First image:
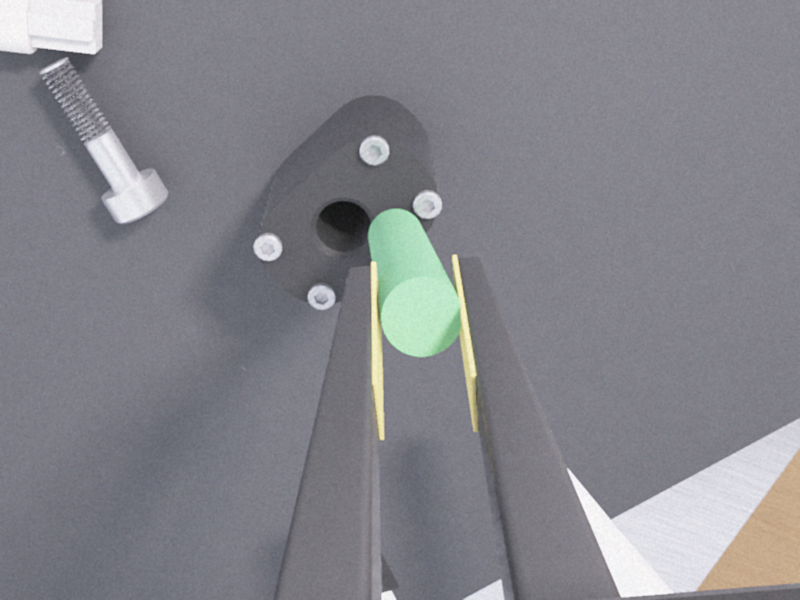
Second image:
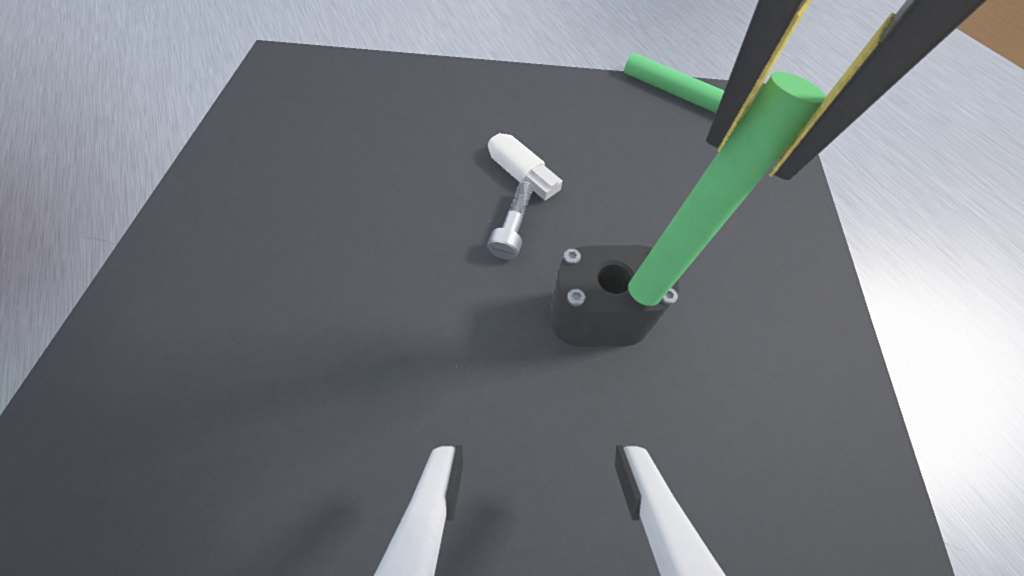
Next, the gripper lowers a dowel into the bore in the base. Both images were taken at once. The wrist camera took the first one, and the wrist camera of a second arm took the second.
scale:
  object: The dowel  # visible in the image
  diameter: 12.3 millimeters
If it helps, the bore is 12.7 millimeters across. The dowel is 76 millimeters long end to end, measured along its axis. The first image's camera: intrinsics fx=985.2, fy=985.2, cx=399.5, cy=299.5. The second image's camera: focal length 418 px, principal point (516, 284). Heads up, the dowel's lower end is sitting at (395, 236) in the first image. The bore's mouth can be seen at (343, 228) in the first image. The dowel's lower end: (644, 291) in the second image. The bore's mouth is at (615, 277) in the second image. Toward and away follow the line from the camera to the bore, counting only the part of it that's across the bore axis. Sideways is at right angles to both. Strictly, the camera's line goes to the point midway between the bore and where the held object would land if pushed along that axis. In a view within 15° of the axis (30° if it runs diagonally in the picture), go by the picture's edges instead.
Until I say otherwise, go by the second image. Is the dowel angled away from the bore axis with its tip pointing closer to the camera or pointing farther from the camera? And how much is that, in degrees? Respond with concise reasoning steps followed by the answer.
Tip at (644, 291)
50 mm back along its center line: (727, 181)
If it were straight, that would be at (701, 199)
The difference has a component of 31.5 px farther from the camera
At about 2.82 px/mm, that's 31.5 / 2.82 = 11.2 mm
Its tail end leans asin(11.2 / 50) = 13° that way, so its tip points closer to the camera
Final answer: closer, 13°
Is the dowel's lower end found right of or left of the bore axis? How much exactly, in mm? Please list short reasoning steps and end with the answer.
Tip at (644, 291), bore at (615, 277)
Gap along the axis ≈ 4.2 mm
Pushed straight in, it lands at (641, 296)
Its miss has a component of 32.4 px right
Scale that way ≈ 2.78 px/mm
Offset = 32.4 / 2.78 = 11.7 mm
Final answer: right, 11.7 mm
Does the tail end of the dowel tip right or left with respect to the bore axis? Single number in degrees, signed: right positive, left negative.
4
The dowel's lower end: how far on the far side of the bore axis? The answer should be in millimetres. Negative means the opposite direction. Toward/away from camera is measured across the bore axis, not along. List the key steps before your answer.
The second image: tip at (644, 291), bore at (615, 277)
The first image: tip at (395, 236), bore at (343, 228)
Let g be the gap along the axis, d the offset away from the second image's camera, and s the offset to the right in the second image
s ≈ 11.7 mm
In the second image it looks -0.4 mm out along the axis: 0.54 g + 0.84 d - 0.06 s = -0.4
In the first image it looks 0.7 mm out along the axis: 0.38 g - 0.89 d - 0.25 s = 0.7
Solving: g = 4.1 mm, d = -2.3 mm
Final answer: -2.3
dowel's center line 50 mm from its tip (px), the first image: (410, 281)
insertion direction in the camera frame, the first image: [-0.02, -0.45, 0.89]
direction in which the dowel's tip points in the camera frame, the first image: [-0.06, -0.22, 0.97]
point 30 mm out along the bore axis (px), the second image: (636, 229)
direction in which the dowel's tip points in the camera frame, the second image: [-0.20, 0.59, 0.78]
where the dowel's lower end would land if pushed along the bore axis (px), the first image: (395, 229)
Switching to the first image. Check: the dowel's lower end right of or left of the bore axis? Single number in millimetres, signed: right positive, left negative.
11.9
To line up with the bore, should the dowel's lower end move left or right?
left
